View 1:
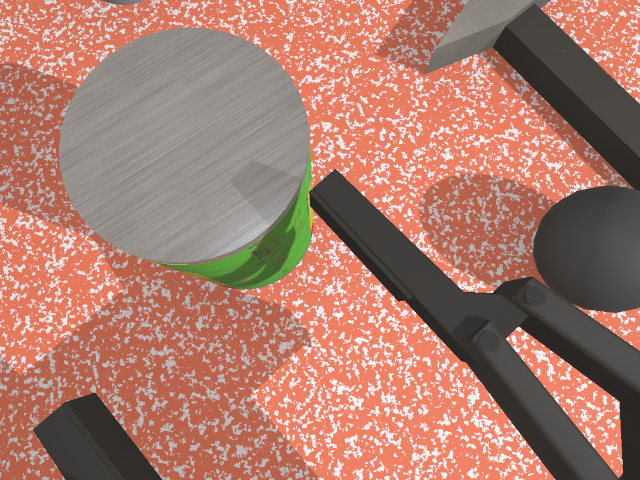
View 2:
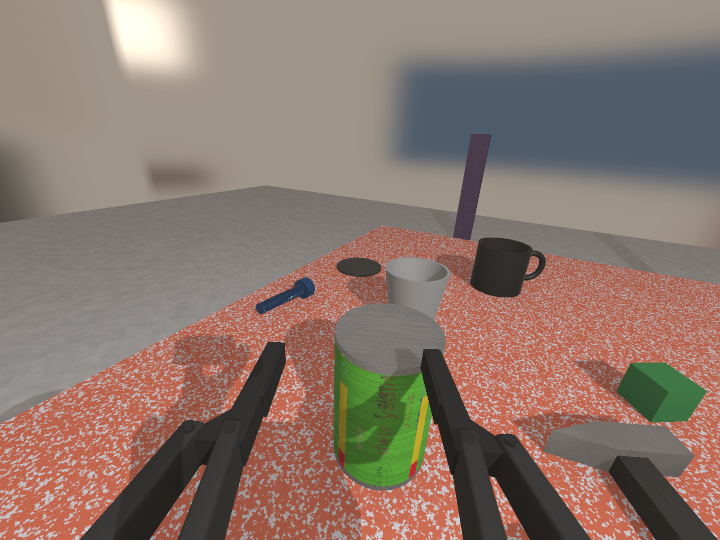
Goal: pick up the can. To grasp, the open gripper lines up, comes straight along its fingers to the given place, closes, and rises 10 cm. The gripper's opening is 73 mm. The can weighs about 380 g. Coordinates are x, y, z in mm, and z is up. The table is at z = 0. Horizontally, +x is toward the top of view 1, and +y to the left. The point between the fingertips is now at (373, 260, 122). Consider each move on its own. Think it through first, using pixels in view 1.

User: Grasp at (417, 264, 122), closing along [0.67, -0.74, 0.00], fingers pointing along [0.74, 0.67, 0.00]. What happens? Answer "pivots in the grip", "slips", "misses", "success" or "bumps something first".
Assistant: Open fingertips: (86, 217) and (298, 47)
Their height above the table: 122 mm
Way in: clear.
Between the pads: nothing. They close 5 mm to the side of it.
Answer: misses

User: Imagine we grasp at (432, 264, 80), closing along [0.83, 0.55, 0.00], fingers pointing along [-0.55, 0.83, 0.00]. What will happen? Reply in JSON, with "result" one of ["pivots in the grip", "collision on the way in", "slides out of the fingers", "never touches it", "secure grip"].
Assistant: Open fingertips: (179, 64) and (281, 219)
Their height above the table: 80 mm
Way in: a finger hits the can at (304, 211).
Answer: {"result": "collision on the way in"}
